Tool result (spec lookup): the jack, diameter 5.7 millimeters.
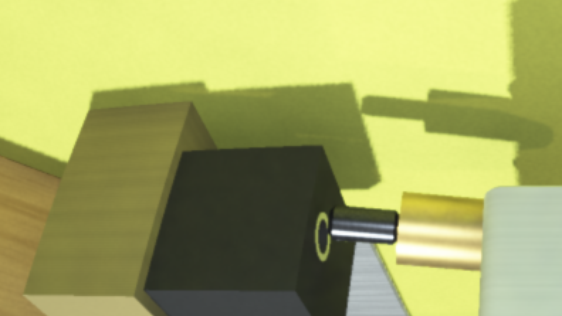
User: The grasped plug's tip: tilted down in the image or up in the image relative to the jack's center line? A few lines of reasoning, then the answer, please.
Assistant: Tip at (329, 222)
20 mm back along its center line: (457, 233)
If it were straight, that would be at (456, 220)
The difference has a component of 12.0 px down in the image
At about 6.52 px/mm, that's 12.0 / 6.52 = 1.8 mm
Its back end leans asin(1.8 / 20) = 5° that way, so its tip points up in the image
Final answer: Up

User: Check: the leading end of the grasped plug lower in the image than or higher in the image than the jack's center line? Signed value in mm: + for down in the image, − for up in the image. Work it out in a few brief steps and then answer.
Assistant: Tip at (329, 222), jack at (322, 236)
Gap along the axis ≈ 2.2 mm
Pushed straight in, it lands at (316, 222)
Its miss has a component of 14.5 px up in the image
Scale that way ≈ 6.35 px/mm
Offset = 14.5 / 6.35 = 2.3 mm
Final answer: -2.3

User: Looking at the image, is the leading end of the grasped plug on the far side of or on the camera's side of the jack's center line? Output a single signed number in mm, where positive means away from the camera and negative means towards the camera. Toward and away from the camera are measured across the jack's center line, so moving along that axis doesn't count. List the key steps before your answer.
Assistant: Tip at (329, 222), jack at (322, 236)
Gap along the axis ≈ 2.2 mm
Pushed straight in, it lands at (316, 222)
Its miss has a component of 6.5 px towards the camera
Scale that way ≈ 1.85 px/mm
Offset = 6.5 / 1.85 = 3.5 mm
Final answer: -3.5

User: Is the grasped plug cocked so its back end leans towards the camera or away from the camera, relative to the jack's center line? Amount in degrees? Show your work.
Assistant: If it were straight, the grasped plug would be seen about 74° from end-on
It's seen about 83° from end-on
Its back end leans 83 - 74 = 9° away from the camera, so its tip points towards the camera
Final answer: 9 degrees away

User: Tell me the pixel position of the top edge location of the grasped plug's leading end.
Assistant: (330, 209)

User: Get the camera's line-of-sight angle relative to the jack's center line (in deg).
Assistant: 73

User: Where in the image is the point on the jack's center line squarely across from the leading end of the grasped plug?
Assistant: (335, 236)

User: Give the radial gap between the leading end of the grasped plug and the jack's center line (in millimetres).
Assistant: 4.2
